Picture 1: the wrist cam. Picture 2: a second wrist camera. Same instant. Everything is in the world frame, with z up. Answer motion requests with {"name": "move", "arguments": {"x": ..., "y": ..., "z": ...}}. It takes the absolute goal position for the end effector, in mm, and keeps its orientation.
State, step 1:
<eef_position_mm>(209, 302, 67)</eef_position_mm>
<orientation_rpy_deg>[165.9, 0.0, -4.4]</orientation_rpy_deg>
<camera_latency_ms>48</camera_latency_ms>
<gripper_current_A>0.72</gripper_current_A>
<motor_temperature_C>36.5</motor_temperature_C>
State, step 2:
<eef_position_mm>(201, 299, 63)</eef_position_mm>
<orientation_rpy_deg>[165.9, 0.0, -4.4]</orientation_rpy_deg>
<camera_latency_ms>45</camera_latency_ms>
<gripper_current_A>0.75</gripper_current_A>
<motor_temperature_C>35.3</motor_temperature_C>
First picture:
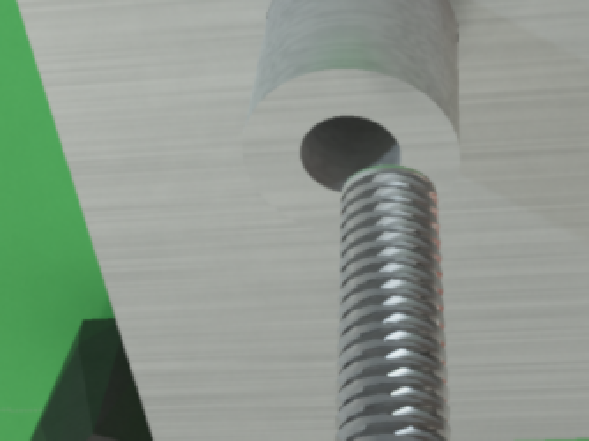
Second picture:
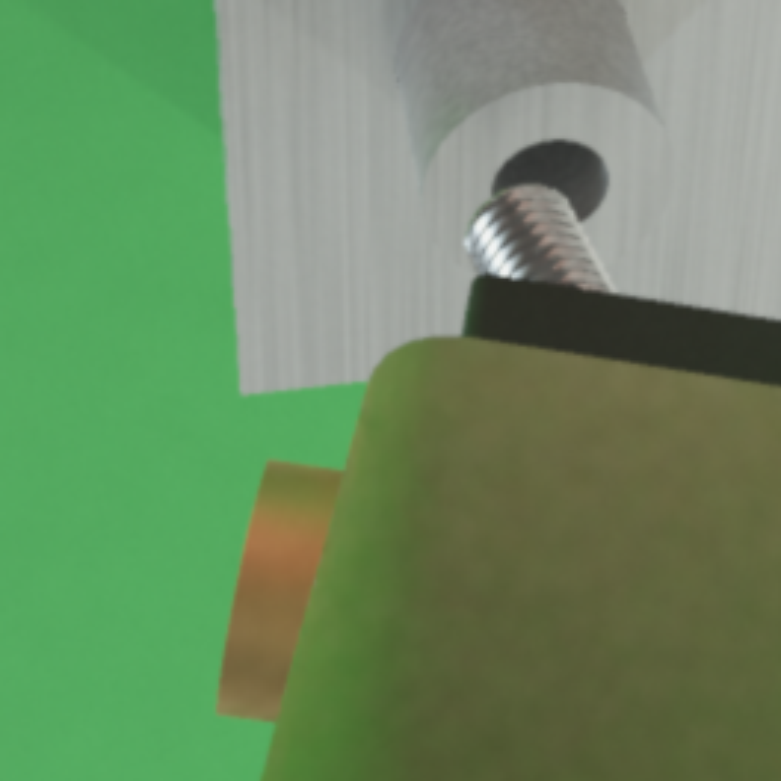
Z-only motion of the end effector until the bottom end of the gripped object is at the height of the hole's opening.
{"name": "move", "arguments": {"x": 201, "y": 299, "z": 57}}
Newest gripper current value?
0.75 A
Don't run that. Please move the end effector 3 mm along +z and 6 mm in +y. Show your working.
Now at (201, 299, 63)
Move by (0, 6, 3)
x: 201 + 0 = 201
y: 299 + 6 = 305
z: 63 + 3 = 66
Final answer: {"name": "move", "arguments": {"x": 201, "y": 305, "z": 66}}
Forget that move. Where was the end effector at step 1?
(209, 302, 67)
